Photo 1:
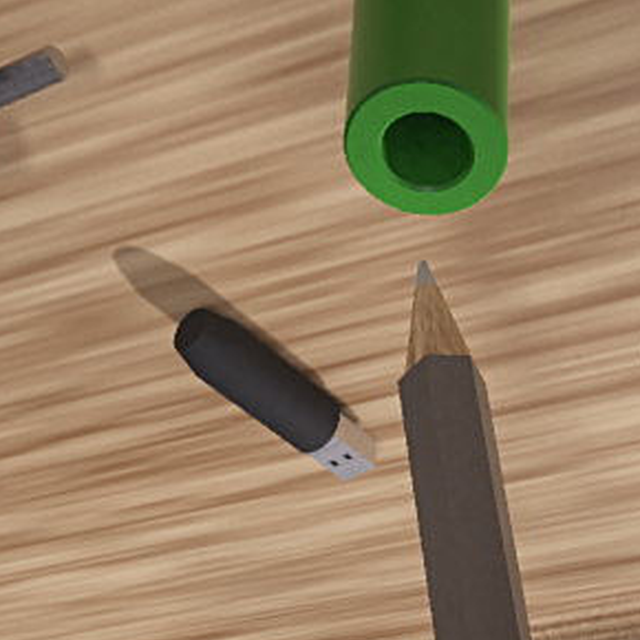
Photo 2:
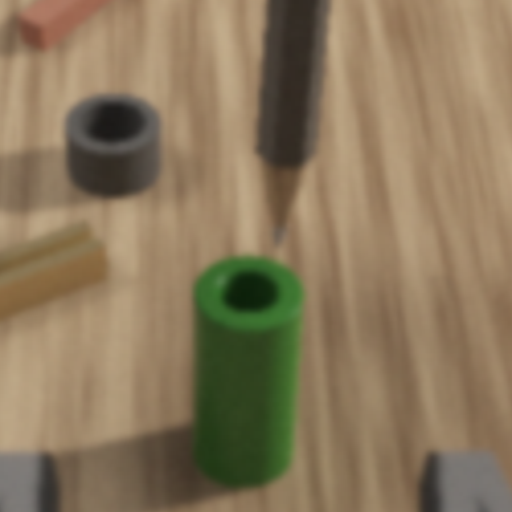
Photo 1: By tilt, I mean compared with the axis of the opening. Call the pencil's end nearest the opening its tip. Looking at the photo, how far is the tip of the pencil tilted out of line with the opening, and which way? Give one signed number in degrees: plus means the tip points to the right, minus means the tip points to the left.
-9°

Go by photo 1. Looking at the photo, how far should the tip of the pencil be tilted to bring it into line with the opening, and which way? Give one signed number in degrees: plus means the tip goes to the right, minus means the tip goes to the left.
9°

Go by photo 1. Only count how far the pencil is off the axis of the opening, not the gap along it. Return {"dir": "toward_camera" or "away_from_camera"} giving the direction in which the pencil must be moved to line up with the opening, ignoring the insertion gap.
{"dir": "toward_camera"}

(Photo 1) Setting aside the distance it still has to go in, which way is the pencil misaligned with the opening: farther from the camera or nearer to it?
Farther

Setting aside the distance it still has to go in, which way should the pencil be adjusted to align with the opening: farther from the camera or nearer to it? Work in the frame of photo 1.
Nearer
